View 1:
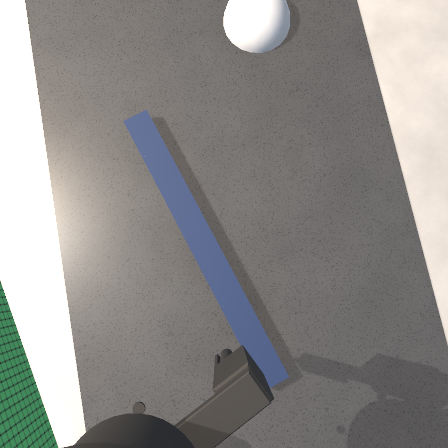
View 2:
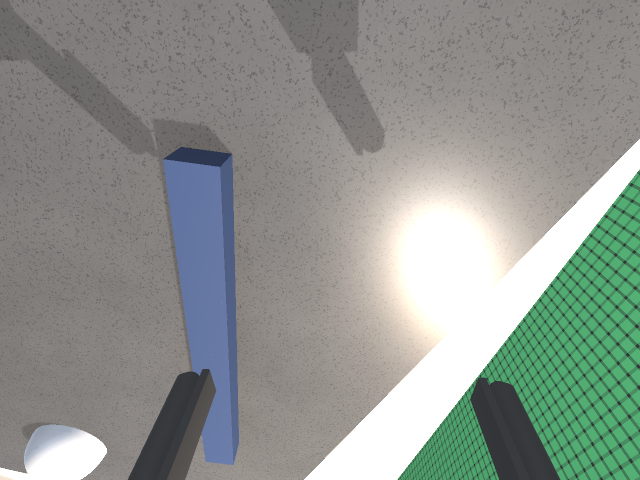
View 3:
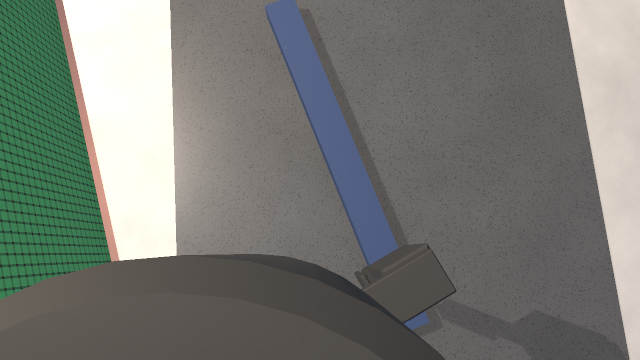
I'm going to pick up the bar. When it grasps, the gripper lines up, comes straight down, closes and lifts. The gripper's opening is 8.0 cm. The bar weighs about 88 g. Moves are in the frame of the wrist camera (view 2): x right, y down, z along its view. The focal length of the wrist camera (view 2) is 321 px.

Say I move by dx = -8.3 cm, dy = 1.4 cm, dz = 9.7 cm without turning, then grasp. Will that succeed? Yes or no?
Yes
